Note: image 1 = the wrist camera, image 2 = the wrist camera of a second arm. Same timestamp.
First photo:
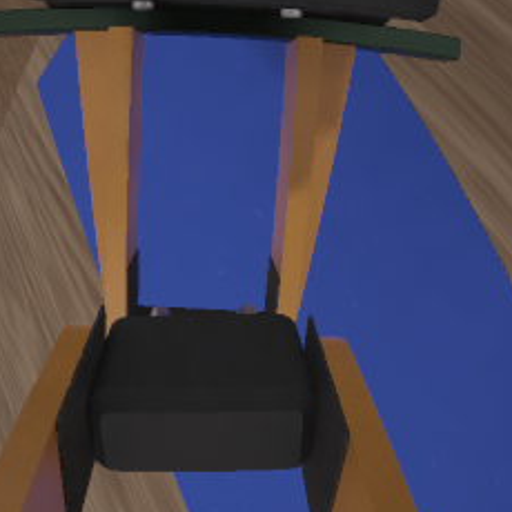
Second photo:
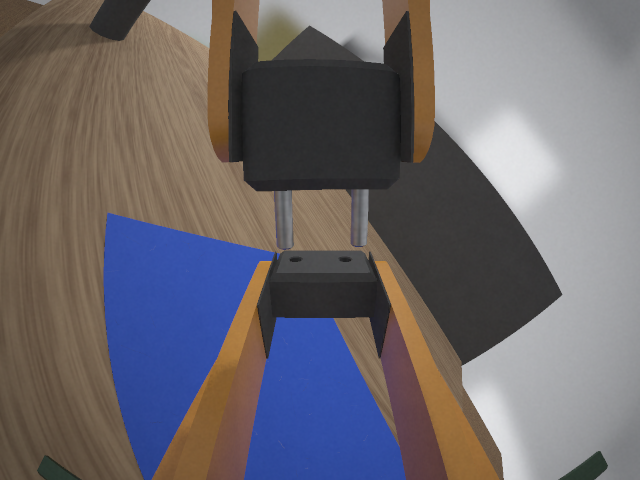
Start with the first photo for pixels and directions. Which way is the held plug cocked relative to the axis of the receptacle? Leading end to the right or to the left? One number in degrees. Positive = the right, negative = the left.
-0.6
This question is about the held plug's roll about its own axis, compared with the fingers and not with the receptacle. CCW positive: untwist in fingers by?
-4.2°
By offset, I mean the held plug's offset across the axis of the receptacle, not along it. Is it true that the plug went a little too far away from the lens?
No
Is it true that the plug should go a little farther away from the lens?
Yes
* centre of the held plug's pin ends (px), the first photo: (203, 312)
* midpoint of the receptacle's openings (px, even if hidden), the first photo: (201, 386)
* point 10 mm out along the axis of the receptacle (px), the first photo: (200, 407)
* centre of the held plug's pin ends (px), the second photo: (322, 246)
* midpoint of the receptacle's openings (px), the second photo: (320, 259)
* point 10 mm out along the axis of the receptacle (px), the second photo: (320, 234)
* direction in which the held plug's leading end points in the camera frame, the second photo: [0.01, 0.95, 0.31]
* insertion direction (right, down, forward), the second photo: [0.00, 0.95, 0.31]
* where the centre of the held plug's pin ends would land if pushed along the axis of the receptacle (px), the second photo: (322, 298)
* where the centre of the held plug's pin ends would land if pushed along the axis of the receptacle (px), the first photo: (205, 284)
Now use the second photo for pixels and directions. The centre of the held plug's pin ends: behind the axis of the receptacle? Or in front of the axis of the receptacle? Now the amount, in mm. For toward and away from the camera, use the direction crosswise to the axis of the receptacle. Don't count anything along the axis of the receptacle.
in front, 29.4 mm
